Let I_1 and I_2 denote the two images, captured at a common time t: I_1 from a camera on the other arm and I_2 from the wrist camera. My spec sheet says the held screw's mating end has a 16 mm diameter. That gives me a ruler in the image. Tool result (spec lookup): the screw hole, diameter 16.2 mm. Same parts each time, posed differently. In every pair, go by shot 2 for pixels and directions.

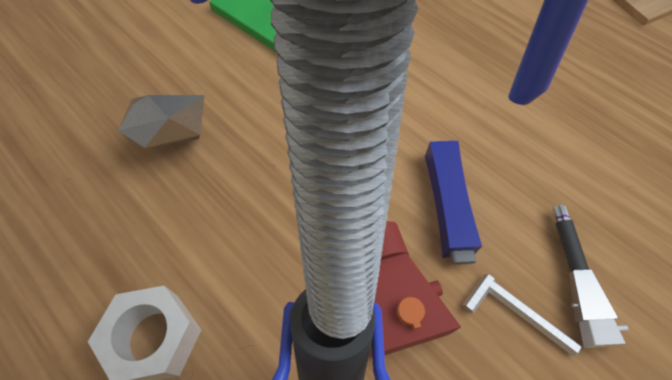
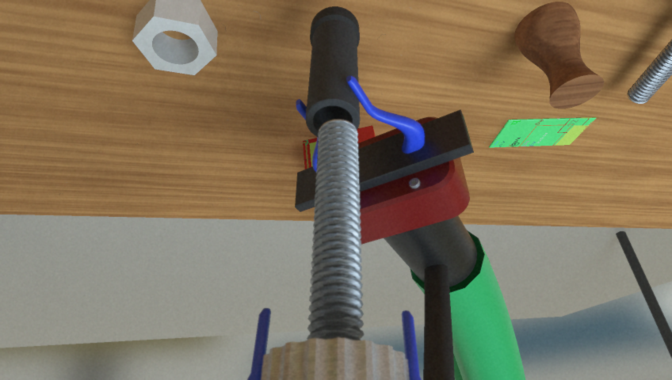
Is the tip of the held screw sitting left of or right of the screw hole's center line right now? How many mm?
right, 2.2 mm
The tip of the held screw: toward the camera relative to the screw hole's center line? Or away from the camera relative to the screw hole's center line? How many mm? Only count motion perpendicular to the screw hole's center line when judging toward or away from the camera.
toward, 0.3 mm
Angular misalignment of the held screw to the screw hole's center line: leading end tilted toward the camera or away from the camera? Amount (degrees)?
toward, 3°
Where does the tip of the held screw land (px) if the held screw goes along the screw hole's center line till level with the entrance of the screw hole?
[338, 121]
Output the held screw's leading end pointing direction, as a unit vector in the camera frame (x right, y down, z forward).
[0.01, -0.79, 0.61]
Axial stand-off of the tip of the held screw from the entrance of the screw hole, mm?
7.2 mm

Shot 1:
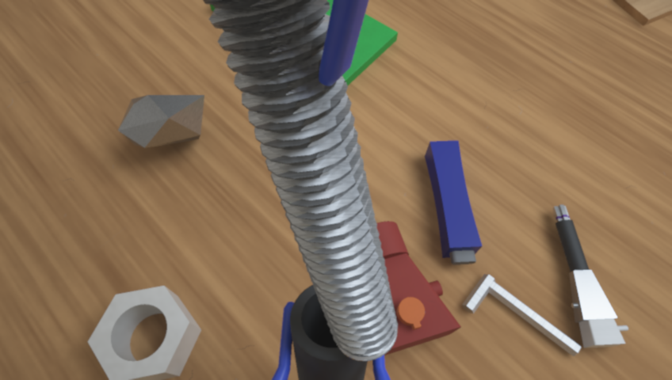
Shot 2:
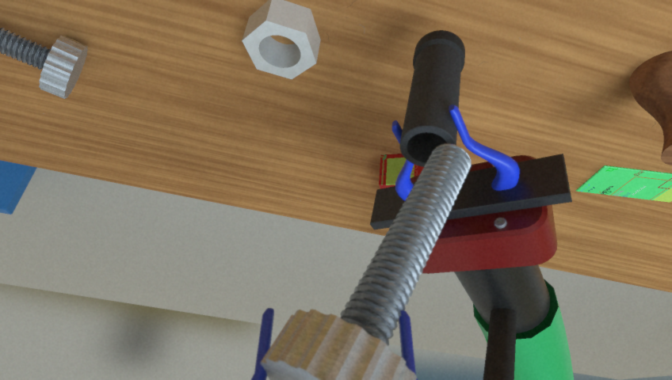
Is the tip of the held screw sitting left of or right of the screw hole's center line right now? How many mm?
right, 9.8 mm
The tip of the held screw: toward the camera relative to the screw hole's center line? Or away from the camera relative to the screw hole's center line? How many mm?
away, 1.7 mm
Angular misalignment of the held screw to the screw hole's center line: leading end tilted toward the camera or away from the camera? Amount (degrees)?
away, 3°
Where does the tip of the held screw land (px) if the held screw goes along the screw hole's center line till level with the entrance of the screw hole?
[452, 153]
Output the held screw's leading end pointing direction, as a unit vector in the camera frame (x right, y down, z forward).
[0.47, -0.65, 0.59]
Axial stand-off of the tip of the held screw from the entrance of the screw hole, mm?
3.4 mm
